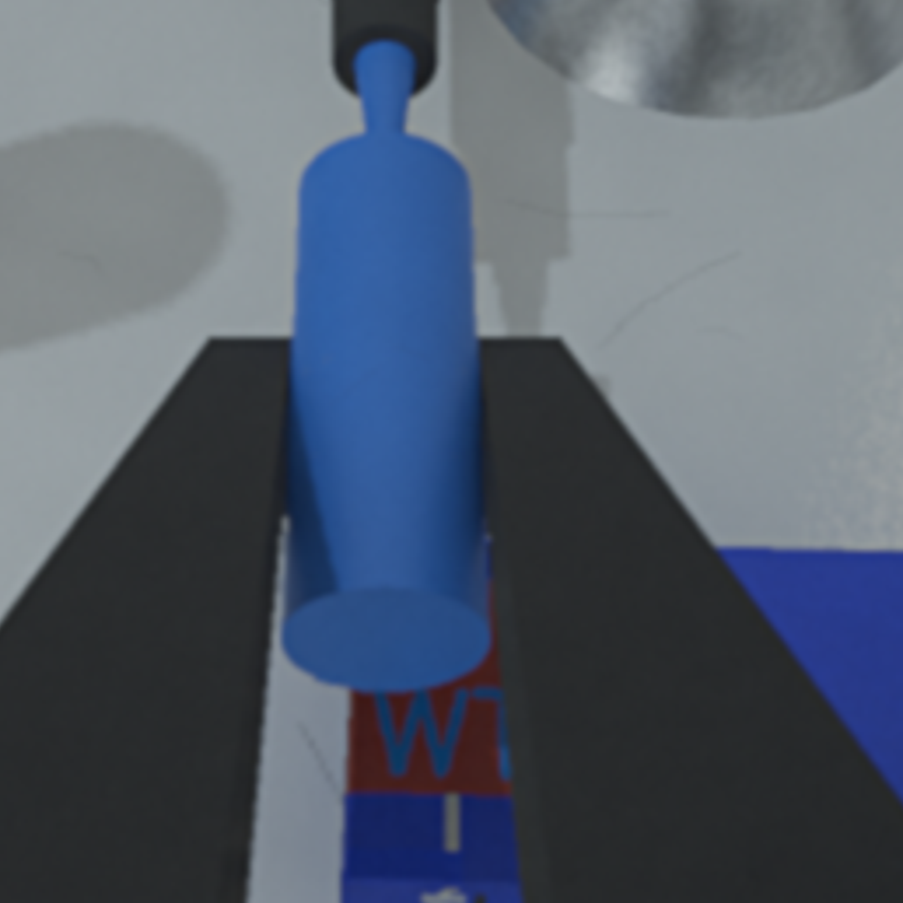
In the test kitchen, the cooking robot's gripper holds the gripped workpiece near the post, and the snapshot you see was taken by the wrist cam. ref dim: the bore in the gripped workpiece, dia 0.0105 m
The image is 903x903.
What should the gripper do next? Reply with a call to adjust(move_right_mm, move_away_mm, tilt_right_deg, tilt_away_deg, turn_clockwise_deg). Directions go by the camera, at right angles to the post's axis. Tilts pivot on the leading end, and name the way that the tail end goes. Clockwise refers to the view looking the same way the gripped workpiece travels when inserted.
adjust(0.0, 0.0, 0, 0, 0)
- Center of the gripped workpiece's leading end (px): [384, 191]
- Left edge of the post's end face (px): [366, 147]
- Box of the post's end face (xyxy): [366, 134, 403, 160]
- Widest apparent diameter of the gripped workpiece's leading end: 173 px
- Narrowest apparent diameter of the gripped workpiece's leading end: 121 px
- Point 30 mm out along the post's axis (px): [385, 447]
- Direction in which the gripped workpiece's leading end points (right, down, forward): [0.00, -0.80, 0.60]
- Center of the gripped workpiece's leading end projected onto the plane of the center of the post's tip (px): [384, 147]
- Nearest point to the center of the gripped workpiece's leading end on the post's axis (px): [385, 191]
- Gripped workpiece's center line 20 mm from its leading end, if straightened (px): [384, 390]
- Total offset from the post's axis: 0 mm
